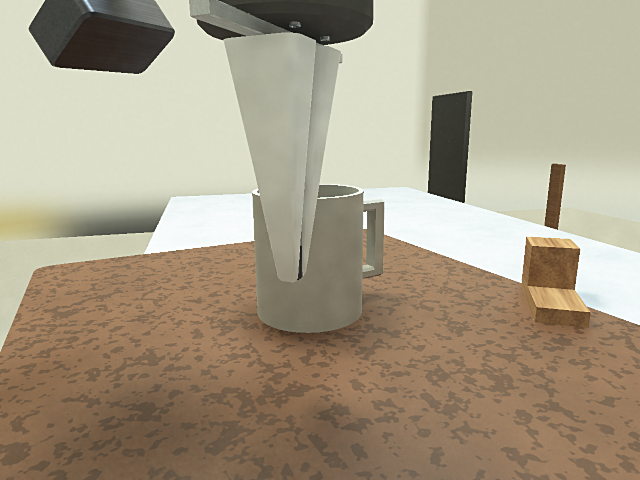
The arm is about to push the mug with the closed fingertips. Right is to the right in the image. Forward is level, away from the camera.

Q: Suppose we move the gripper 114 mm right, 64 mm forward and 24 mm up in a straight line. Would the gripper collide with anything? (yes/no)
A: no
